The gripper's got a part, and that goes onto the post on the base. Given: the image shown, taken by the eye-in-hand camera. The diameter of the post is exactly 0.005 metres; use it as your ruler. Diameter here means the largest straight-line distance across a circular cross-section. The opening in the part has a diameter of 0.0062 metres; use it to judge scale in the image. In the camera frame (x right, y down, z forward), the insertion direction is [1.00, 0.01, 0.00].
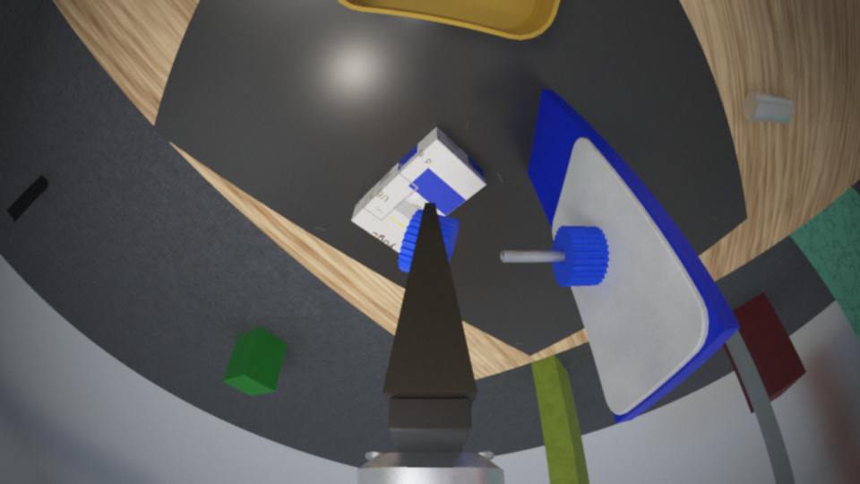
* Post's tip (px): [501, 256]
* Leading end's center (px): [449, 251]
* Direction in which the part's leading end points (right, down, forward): [0.94, 0.29, -0.19]
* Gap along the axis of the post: 22.5 mm
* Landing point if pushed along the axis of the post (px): [502, 251]

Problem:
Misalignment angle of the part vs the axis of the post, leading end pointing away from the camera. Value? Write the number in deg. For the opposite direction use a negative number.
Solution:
-11.2

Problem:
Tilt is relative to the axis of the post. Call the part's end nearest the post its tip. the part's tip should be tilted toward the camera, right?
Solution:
no

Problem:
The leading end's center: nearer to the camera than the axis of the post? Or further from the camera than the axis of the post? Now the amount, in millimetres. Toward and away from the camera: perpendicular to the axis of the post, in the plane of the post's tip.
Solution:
1.9 mm nearer

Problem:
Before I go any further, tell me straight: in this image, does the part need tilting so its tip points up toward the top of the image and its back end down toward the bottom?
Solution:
Yes
